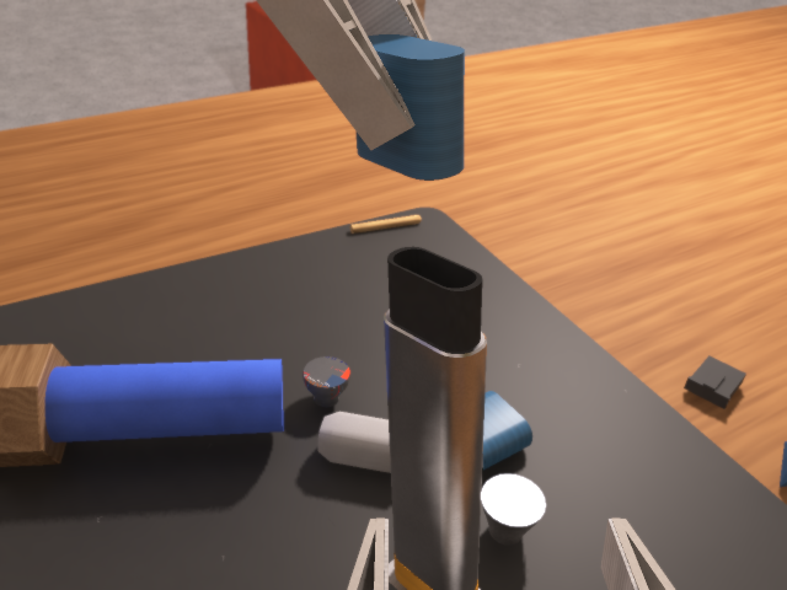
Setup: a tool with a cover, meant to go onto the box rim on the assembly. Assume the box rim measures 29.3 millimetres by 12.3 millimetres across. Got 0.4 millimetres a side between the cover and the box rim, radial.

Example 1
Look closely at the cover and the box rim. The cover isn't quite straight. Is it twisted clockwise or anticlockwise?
clockwise
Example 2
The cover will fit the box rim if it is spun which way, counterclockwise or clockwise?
counterclockwise
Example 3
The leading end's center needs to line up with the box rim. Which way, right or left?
Right
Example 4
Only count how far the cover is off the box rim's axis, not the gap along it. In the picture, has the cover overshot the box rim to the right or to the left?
It has overshot to the left.
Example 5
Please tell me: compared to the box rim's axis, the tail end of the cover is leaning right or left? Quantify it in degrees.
1 deg left
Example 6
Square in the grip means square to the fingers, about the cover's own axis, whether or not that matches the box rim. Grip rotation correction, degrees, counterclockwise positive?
+27°
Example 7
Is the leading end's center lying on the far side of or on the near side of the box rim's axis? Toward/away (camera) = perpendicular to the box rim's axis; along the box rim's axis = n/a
Far side
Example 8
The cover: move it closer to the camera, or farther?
Closer
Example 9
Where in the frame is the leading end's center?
(409, 160)
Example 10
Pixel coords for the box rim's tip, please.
(433, 267)
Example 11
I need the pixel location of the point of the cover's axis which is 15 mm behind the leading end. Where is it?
(407, 101)
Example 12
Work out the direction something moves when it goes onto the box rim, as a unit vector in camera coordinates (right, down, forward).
[0.03, 0.86, 0.51]
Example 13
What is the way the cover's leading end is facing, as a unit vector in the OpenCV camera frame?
[0.04, 0.86, 0.50]
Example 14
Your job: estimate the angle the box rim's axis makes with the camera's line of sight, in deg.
61
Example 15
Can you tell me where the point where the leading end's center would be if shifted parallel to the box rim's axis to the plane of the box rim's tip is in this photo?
(411, 256)
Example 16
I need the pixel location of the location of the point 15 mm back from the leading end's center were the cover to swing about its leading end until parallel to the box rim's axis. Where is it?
(407, 101)
